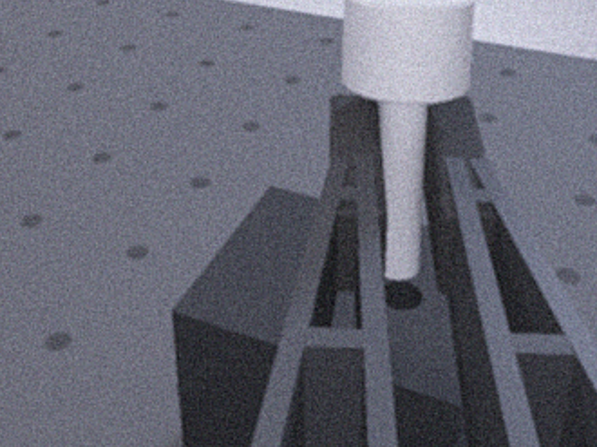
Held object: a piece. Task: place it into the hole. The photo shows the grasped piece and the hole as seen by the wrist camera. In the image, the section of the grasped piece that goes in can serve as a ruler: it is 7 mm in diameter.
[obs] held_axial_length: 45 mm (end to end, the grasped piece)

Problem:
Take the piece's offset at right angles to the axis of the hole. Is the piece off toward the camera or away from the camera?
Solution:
toward the camera
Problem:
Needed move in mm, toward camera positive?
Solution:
-5.7 mm
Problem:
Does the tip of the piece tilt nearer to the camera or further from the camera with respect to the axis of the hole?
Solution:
Nearer
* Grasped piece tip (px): (396, 267)
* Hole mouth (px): (401, 295)
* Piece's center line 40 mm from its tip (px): (407, 26)
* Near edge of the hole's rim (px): (400, 310)
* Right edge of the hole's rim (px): (422, 297)
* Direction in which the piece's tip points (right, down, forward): [0.00, 0.97, 0.26]
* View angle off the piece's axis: 60°
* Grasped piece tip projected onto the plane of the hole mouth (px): (393, 318)
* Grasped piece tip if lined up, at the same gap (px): (404, 245)
